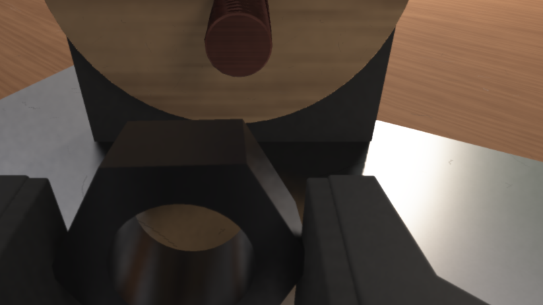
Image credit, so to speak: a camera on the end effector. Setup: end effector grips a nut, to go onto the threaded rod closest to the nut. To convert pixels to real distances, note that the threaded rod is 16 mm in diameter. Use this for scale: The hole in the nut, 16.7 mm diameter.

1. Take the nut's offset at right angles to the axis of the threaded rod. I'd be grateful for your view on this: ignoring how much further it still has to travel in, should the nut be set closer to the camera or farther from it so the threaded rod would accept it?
closer
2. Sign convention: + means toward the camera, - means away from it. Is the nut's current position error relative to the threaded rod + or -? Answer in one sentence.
The error is -.
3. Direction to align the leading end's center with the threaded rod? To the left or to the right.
right
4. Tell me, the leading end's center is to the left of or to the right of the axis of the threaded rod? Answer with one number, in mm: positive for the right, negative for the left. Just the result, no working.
-5.0
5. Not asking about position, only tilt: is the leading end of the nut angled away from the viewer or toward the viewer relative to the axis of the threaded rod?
away
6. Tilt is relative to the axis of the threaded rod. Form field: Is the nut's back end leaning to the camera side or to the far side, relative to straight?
The back end leans 12° to the camera side.
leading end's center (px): [191, 203]
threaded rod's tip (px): [238, 47]
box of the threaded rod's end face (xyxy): [206, 15, 270, 75]
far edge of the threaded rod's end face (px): [234, 75]
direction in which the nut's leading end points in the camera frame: [-0.05, -0.41, 0.91]
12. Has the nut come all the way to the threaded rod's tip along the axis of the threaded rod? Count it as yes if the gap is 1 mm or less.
no
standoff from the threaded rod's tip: 46.3 mm
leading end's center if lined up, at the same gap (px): [230, 176]
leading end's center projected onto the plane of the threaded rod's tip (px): [214, 67]
